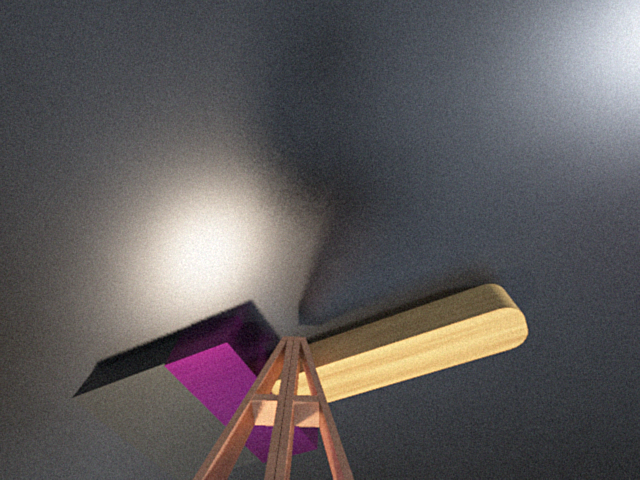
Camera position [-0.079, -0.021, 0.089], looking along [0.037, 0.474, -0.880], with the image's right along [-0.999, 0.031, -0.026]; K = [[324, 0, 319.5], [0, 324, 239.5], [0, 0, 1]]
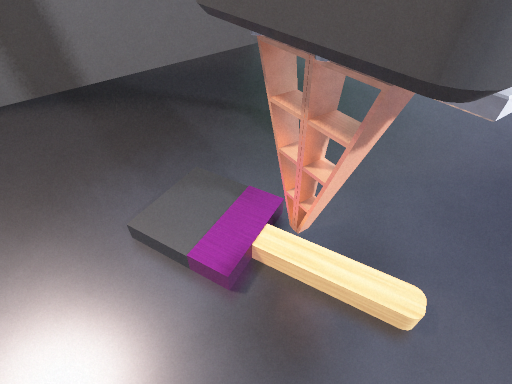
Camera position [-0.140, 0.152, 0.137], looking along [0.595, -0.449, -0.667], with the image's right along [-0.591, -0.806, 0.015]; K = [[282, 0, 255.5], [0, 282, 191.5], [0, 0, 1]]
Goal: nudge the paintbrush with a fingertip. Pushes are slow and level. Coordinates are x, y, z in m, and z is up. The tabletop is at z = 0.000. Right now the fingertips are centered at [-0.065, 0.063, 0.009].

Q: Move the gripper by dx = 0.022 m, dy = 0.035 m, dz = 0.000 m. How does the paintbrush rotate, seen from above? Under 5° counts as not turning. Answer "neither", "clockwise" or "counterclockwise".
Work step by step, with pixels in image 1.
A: The push goes from [294, 345] to [243, 409].
In image 1, it goes mostly down.
The center of mass is at [256, 393]. Projected to the push's height, it's at [255, 399].
The push's line passes through the center of mass.
Pushing down, through the center of mass, slides it with almost no turn.
Answer: neither

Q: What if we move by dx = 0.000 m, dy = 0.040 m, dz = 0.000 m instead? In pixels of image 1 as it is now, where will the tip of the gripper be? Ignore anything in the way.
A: [301, 418]

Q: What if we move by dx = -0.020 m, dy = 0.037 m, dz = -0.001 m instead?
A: [352, 411]

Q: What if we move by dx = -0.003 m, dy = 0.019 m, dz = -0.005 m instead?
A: [307, 372]
